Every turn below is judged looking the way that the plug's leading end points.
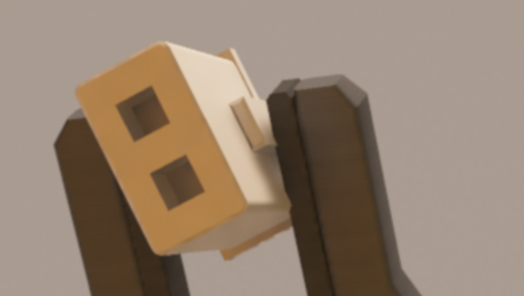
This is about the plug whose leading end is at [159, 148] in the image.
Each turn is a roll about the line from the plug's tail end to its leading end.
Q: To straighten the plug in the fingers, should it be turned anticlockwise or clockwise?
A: anticlockwise
